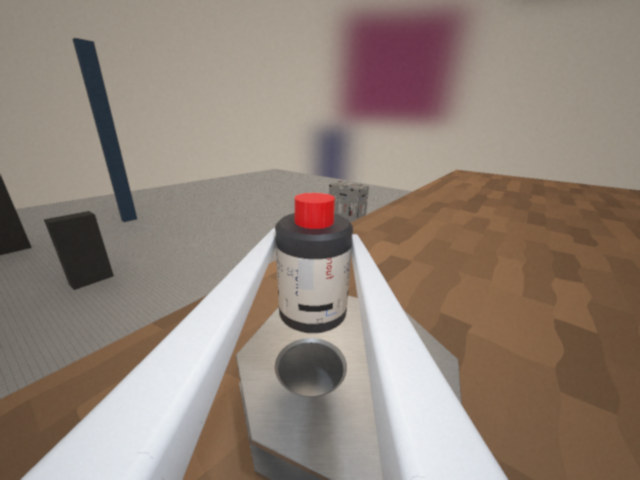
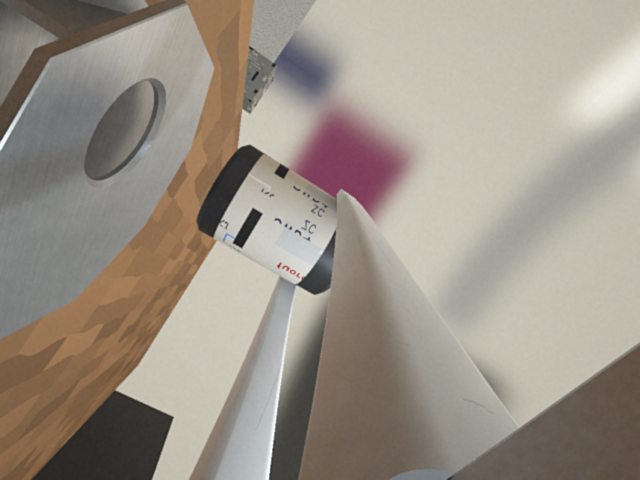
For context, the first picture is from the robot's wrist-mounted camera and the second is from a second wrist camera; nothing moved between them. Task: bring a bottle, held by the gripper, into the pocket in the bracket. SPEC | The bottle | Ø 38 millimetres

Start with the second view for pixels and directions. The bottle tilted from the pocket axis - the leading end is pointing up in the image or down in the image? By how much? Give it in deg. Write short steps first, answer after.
Leading end at (220,185)
30 mm back along its center line: (288,225)
If it were straight, that would be at (288,225)
The difference has a component of 0.7 px up in the image
At about 2.51 px/mm, that's 0.7 / 2.51 = 0.3 mm
Its back end leans asin(0.3 / 30) = 1° that way, so its leading end points down in the image
=> down, 1°

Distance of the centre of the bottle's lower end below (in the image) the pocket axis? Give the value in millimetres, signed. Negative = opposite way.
-1.9

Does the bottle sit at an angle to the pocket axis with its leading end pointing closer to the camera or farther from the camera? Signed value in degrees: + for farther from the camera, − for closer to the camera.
0

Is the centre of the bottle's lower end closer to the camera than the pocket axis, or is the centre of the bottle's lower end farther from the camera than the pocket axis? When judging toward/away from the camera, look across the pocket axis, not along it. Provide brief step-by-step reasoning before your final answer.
The second view: leading end at (220,185), pocket at (129,135)
The first view: leading end at (312,312), pocket at (311,363)
Let g be the gap along the axis, d the offset away from the second view's camera, and s the offset downward in the second view
s ≈ -1.9 mm
In the second view it looks 33.5 mm out along the axis: 0.93 g + 0.37 d = 33.5
In the first view it looks 0.2 mm across the axis (right is positive): 0.42 d + 0.91 s = 0.2
Solving: g = 34.2 mm, d = 4.6 mm
=> farther
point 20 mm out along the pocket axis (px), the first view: (311,338)
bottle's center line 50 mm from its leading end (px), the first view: (314,230)
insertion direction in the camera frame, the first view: [-0.03, 0.92, 0.40]
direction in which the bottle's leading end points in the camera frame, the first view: [-0.02, 0.92, 0.40]
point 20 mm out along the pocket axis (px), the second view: (181,166)
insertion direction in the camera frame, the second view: [-0.84, -0.51, -0.18]
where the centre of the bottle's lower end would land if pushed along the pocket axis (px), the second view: (136,133)
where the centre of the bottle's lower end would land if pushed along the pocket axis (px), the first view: (311,357)
